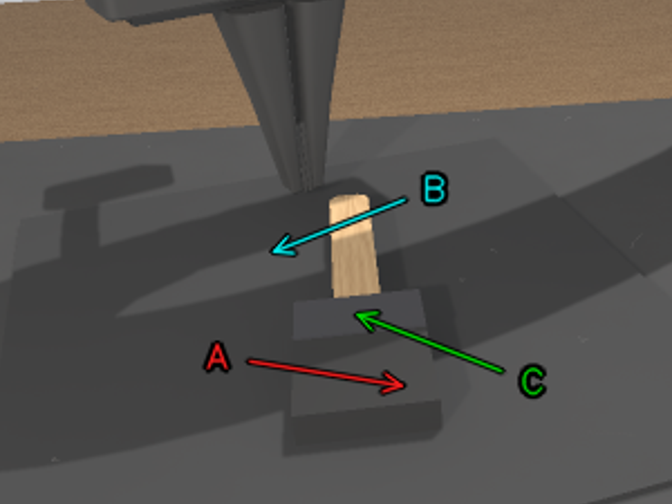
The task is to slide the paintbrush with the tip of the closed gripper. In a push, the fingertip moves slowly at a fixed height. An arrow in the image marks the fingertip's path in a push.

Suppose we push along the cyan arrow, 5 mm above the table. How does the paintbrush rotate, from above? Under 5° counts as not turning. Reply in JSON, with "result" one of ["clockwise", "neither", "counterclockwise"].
{"result": "counterclockwise"}
